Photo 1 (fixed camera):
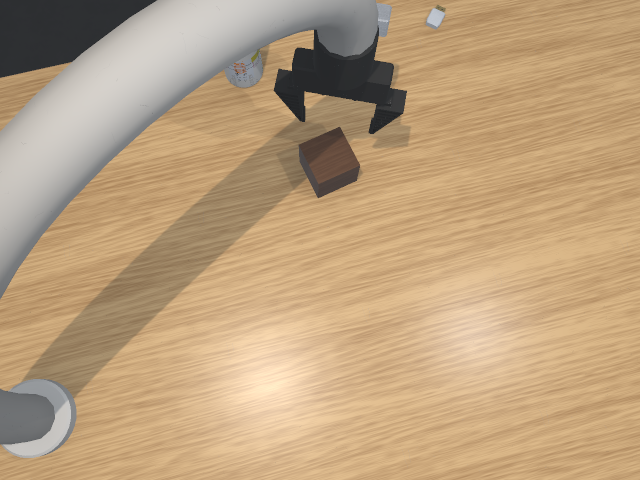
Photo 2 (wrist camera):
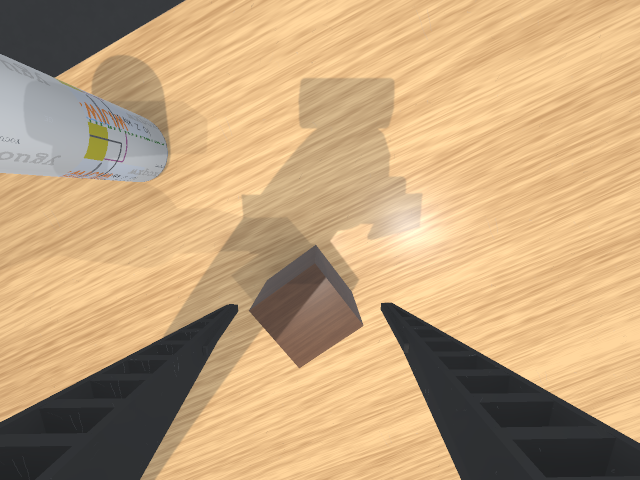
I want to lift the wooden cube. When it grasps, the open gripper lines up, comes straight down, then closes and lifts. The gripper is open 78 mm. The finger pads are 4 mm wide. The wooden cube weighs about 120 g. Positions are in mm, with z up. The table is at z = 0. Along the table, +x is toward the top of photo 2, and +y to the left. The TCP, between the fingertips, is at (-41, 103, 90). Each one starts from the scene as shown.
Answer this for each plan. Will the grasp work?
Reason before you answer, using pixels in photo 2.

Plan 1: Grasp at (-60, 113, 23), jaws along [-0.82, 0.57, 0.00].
Open fingertips: (276, 323) and (327, 252)
Their height above the table: 23 mm
Way in: clear.
The fingers overlap it by 35 mm from their tips.
Width at the pads: 61 mm
Once gripped, the pads press on it about 20° from head-on.
Weight: about 120 g
Center of mass: (308, 299), 10 mm horizontally from the middle of where it's gripped
The pads can hold that.
Answer: Yes.

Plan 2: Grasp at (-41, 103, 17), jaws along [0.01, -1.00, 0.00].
Open fingertips: (267, 266) and (358, 265)
Their height above the table: 17 mm
Way in: clear.
The fingers overlap it by 41 mm from their tips.
They meet a corner or a slope.
That's too steep for friction to hold.
Answer: No.

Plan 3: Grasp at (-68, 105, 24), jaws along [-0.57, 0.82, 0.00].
Open fingertips: (273, 322) and (348, 273)
Their height above the table: 24 mm
Way in: clear.
The fingers overlap it by 34 mm from their tips.
Width at the pads: 57 mm
Once gripped, the pads press on it head-on.
Weight: about 120 g
Center of mass: (308, 299), 2 mm horizontally from the middle of where it's gripped
The pads can hold that.
Answer: Yes.

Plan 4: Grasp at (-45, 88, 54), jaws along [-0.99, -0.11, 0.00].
Open fingertips: (326, 232) and (337, 336)
Their height above the table: 54 mm
Way in: a finger hits the wooden cube at (340, 339).
Answer: No.

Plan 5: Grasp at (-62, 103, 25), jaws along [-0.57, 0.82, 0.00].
Open fingertips: (275, 316) and (351, 267)
Their height above the table: 25 mm
Way in: clear.
The fingers overlap it by 33 mm from their tips.
Width at the pads: 58 mm
Once gripped, the pads press on it head-on.
Weight: about 120 g
Center of mass: (308, 299), 3 mm horizontally from the middle of where it's gripped
The pads can hold that.
Answer: Yes.
